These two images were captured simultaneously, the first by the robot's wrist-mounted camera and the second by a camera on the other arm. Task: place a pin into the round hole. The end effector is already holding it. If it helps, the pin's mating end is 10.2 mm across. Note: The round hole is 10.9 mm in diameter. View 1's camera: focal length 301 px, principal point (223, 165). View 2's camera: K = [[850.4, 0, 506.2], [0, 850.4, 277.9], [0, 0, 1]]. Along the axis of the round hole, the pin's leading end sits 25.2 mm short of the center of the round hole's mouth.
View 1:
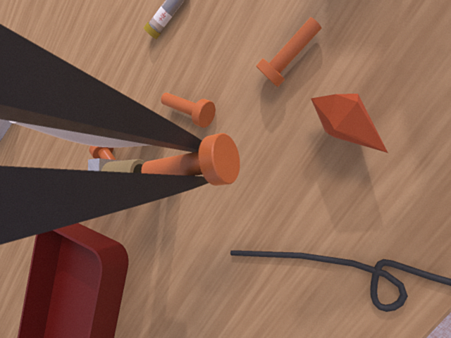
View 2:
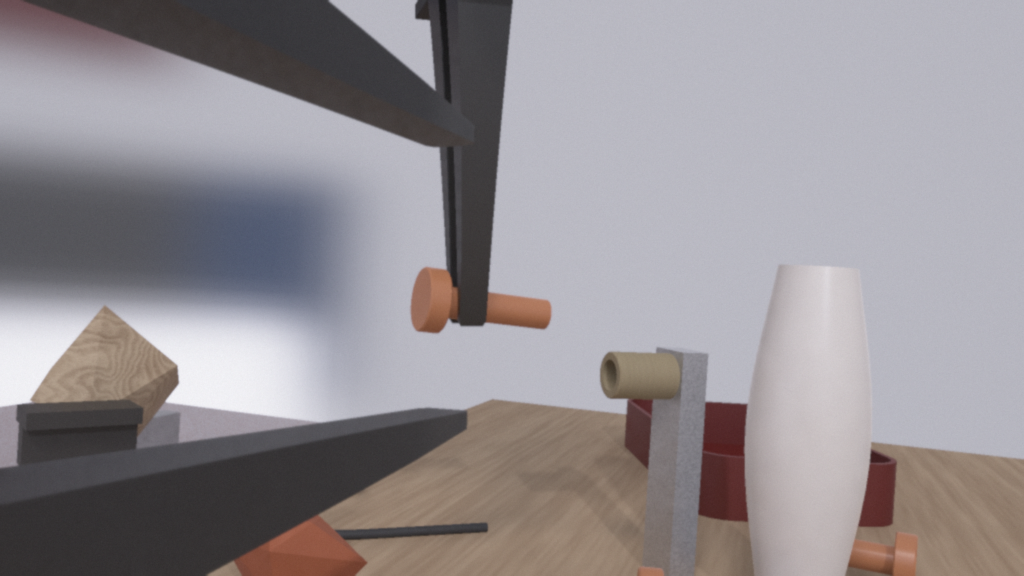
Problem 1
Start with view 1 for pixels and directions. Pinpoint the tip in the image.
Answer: (149, 171)

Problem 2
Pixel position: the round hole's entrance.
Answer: (140, 173)

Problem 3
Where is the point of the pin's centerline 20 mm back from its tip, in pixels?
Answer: (181, 166)

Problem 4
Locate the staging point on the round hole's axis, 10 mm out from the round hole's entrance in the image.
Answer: (153, 172)

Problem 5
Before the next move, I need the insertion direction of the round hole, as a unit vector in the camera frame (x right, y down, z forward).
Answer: [-0.88, 0.06, 0.47]

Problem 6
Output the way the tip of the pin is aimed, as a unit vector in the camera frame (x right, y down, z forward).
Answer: [-0.84, 0.13, 0.53]

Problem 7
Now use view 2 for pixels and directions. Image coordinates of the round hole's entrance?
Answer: (609, 375)

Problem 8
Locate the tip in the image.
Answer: (544, 314)

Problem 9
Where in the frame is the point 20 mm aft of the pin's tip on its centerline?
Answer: (490, 307)

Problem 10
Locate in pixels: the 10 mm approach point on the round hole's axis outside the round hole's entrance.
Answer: (583, 374)

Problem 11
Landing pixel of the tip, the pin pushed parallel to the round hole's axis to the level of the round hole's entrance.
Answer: (611, 317)

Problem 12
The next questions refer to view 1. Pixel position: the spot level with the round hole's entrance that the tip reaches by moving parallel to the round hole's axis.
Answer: (112, 174)

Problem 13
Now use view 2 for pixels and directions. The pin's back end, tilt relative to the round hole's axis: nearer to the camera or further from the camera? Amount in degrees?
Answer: nearer, 4 degrees

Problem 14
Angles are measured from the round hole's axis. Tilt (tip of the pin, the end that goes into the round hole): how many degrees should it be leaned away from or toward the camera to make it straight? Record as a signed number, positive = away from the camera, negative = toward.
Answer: -4°

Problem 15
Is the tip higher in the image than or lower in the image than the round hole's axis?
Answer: higher

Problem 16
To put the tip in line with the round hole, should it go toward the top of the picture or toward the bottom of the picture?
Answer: down

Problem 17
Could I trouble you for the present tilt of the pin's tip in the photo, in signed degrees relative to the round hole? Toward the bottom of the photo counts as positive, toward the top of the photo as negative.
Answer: +4°

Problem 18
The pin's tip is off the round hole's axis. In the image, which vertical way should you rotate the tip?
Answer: Up
